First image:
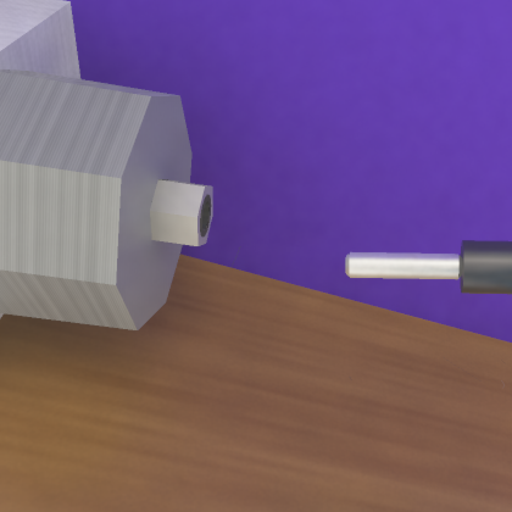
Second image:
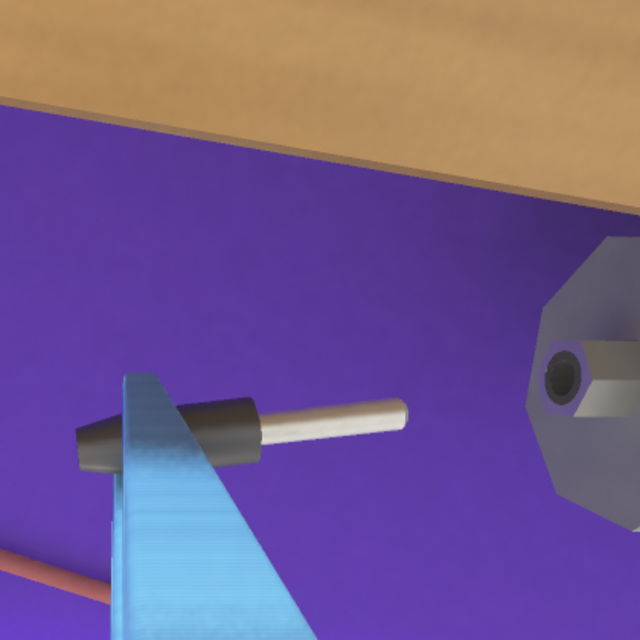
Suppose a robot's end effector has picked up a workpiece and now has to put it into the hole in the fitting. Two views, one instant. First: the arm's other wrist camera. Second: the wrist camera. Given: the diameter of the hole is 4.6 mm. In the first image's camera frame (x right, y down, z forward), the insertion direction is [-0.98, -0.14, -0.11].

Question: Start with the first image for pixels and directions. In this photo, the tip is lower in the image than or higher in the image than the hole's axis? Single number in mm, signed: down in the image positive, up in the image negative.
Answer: 4.5
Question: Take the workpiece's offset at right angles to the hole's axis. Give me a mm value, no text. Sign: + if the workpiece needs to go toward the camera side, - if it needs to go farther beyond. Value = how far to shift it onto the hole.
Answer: -6.2
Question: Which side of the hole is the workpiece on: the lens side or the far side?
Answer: the lens side
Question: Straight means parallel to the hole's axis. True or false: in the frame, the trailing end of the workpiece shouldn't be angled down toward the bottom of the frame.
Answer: False
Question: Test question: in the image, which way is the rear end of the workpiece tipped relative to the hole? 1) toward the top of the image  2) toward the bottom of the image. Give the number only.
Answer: 1
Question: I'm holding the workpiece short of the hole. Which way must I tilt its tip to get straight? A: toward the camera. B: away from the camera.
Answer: A
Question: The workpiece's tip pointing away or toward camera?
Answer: away
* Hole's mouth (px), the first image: [205, 215]
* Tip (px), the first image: [346, 264]
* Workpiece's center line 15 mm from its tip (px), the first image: [442, 266]
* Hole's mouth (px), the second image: [562, 377]
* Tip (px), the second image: [403, 412]
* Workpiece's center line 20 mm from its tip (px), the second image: [236, 431]
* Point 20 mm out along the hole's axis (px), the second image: [407, 377]
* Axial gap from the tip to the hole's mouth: 23.4 mm
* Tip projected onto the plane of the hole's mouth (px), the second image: [596, 412]
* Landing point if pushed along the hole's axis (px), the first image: [192, 243]
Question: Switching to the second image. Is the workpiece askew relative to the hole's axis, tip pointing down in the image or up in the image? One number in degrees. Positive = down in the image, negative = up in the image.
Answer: -6.8
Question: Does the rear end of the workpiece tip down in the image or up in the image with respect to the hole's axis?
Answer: Down
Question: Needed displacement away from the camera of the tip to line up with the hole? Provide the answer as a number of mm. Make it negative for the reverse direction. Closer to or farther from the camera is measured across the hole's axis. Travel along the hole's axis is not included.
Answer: 6.3
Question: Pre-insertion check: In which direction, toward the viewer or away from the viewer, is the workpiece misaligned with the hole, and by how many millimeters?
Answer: Toward the viewer, 6.3 mm
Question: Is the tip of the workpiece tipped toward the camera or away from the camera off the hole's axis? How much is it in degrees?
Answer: Toward, 5.2°
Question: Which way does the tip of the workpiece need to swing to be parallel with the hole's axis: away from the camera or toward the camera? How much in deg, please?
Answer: Away, 5.2°
